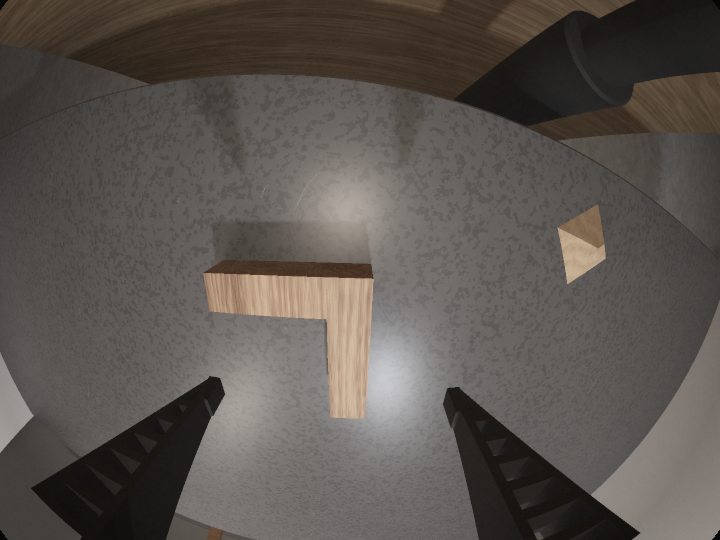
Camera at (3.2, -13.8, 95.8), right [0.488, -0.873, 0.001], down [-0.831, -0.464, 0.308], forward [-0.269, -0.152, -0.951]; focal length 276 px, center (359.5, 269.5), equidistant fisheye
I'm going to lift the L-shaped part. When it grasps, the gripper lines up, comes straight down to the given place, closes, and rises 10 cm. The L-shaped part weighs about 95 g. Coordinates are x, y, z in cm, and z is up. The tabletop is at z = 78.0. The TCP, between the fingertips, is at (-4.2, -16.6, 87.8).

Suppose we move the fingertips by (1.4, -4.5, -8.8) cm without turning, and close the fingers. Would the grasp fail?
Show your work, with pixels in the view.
Open fingertips: (342, 315) and (470, 315)
Their height above the table: 1.0 cm
Way in: a finger hits the L-shaped part at (339, 335).
Answer: Yes

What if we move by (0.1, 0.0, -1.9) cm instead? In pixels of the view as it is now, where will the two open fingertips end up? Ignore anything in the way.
(239, 358) and (435, 365)

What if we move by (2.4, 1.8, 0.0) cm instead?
(195, 325) and (445, 336)

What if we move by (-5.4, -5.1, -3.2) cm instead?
(298, 437) and (439, 437)

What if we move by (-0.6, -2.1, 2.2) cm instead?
(250, 453) and (486, 453)

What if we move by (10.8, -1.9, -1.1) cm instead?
(395, 160) and (598, 193)

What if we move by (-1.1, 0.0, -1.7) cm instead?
(231, 377) and (421, 387)

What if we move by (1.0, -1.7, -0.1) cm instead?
(266, 389) and (487, 388)
